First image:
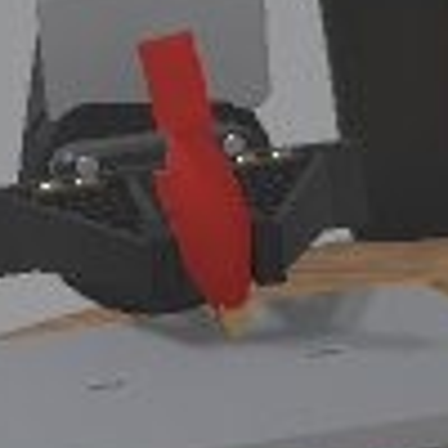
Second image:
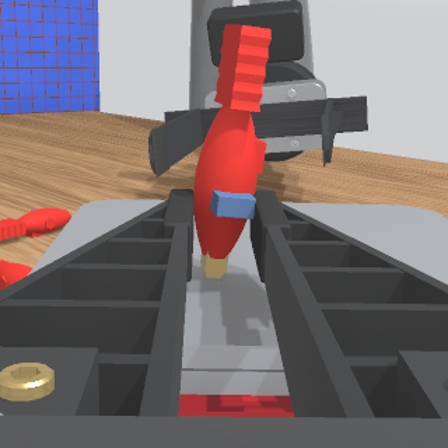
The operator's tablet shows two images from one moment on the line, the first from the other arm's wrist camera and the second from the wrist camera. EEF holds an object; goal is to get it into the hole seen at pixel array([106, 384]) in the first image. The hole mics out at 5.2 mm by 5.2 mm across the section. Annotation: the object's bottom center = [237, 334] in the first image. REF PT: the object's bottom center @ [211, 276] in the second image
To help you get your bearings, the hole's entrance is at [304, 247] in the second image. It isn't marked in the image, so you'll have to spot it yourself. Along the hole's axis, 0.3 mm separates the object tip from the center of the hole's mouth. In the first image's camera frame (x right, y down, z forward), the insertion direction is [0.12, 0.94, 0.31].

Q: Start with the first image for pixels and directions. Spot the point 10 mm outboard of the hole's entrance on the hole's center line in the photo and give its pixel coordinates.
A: [97, 321]

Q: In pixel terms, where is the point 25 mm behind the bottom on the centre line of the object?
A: [202, 192]

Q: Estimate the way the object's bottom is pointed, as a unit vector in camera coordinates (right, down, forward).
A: [0.23, 0.92, 0.31]

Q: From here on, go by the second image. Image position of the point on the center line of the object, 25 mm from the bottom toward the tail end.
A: [228, 162]

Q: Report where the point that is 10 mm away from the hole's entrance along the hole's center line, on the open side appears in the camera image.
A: [306, 208]

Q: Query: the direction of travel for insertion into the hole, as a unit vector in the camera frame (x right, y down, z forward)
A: [-0.03, 0.96, 0.27]

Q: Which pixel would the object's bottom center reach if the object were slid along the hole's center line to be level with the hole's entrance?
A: [211, 277]

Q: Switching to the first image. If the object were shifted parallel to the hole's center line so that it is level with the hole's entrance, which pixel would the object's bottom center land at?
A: [238, 336]

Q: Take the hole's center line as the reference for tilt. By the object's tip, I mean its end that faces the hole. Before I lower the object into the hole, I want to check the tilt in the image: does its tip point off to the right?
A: Yes

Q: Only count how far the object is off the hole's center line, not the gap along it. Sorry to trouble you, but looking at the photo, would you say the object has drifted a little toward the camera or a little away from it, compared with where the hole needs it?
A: away

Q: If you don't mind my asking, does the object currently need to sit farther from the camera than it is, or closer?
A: closer

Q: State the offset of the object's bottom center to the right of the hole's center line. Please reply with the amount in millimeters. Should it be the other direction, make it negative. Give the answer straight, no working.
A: +22

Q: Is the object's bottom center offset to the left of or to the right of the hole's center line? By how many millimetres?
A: 22 mm right

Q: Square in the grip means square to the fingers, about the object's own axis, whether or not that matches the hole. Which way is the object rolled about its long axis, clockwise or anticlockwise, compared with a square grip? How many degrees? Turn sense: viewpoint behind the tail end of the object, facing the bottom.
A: Can't tell exactly from this view: probably between 20° clockwise and 42° anticlockwise. A closer look or another angle would help.

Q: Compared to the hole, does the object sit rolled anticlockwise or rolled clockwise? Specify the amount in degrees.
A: Hard to tell from this view: probably between 20° clockwise and 42° anticlockwise. A closer look or another angle would help.
